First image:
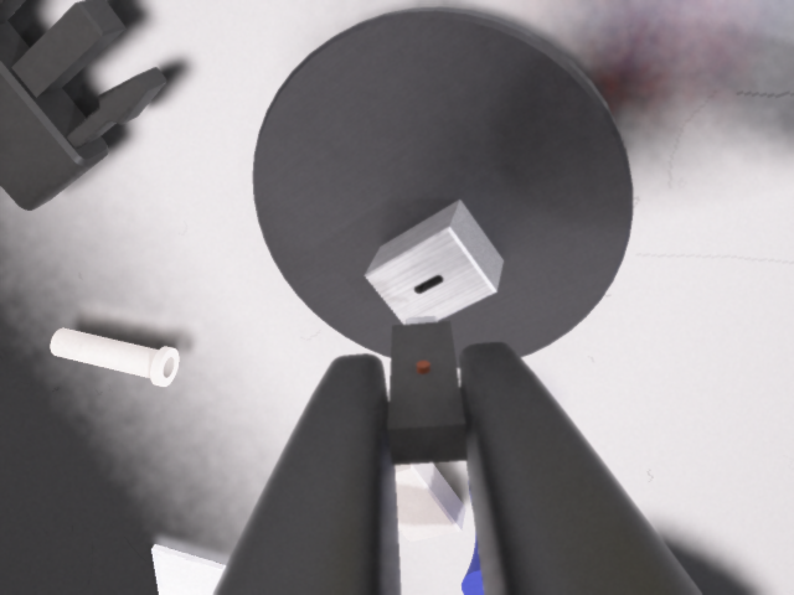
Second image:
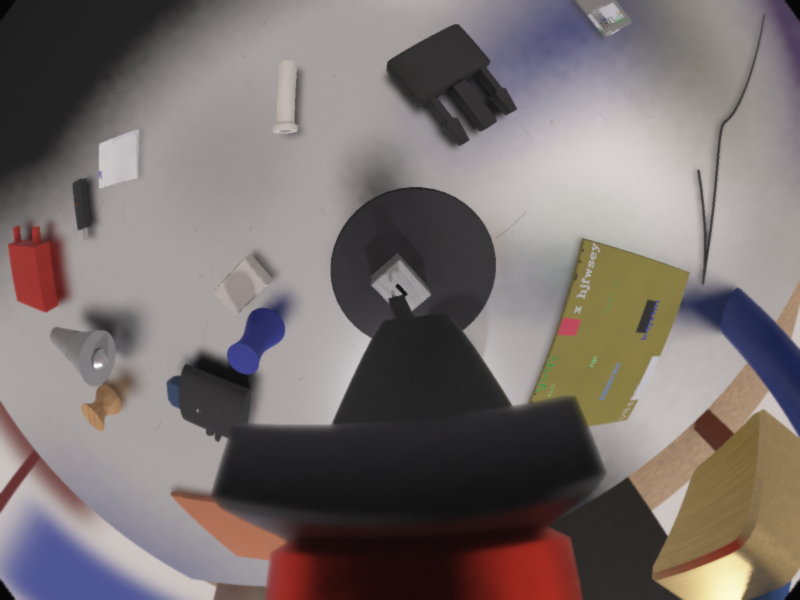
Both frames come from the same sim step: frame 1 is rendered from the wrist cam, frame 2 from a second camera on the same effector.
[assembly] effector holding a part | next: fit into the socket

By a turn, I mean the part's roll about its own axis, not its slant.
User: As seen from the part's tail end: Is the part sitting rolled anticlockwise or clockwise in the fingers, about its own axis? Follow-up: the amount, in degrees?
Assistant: 0 degrees
